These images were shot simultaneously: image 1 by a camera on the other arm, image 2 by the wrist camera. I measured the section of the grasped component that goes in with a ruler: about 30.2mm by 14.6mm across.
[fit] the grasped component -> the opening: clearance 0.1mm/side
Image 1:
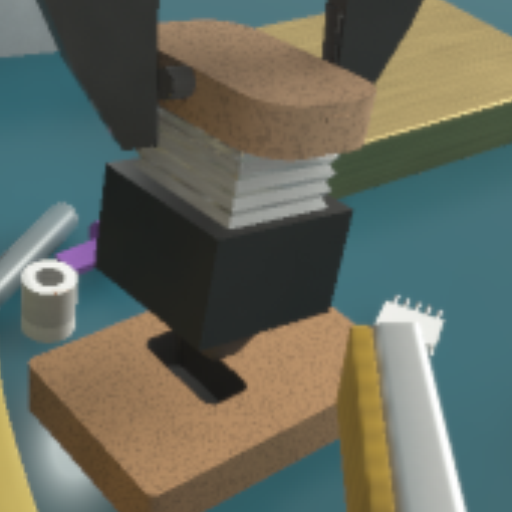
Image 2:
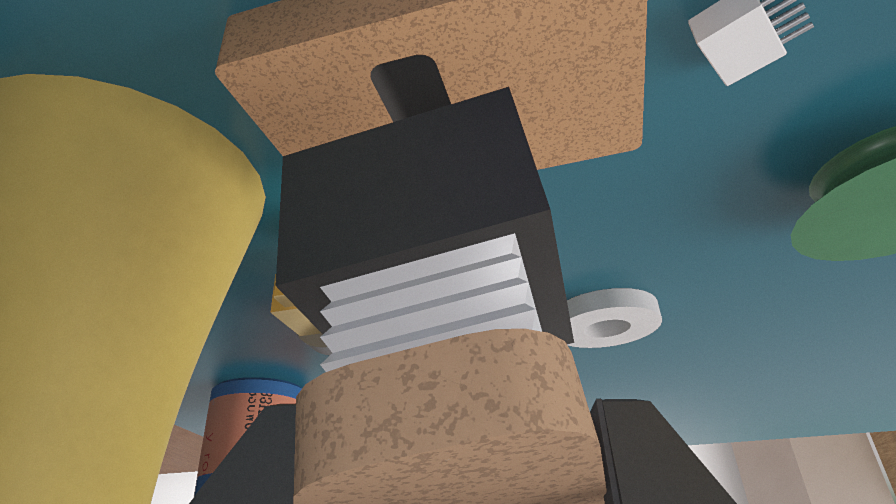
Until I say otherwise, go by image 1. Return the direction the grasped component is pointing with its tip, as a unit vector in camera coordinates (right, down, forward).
[-0.14, 0.87, 0.47]
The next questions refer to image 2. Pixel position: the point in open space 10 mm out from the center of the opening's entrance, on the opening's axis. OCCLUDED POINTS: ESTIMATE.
[420, 141]
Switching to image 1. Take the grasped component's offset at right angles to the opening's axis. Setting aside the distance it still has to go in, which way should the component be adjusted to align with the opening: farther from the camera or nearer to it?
Farther
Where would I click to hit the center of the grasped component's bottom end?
[202, 336]
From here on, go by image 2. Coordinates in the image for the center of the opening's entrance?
[419, 109]
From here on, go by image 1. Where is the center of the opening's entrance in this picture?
[195, 364]
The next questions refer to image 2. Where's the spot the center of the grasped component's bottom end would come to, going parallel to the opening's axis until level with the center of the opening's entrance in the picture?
[419, 115]
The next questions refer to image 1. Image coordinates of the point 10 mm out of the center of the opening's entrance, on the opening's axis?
[199, 336]
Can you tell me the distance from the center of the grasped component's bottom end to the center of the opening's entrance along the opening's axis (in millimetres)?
12 mm
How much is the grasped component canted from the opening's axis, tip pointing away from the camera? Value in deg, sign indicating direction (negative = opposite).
-9
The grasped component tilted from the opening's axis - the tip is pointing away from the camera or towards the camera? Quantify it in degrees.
Towards, 9°
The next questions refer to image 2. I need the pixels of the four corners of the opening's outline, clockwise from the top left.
[364, 67], [431, 50], [466, 143], [410, 156]
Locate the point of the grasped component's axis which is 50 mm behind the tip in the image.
[452, 351]
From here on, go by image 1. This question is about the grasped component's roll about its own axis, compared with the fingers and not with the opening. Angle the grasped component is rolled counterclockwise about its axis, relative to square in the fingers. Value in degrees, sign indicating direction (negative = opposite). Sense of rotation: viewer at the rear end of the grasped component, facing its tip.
14
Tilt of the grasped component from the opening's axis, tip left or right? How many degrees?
Left, 1°
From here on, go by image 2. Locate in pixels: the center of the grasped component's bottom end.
[420, 153]
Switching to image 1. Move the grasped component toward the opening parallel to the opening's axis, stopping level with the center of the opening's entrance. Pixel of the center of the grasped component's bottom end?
[197, 369]
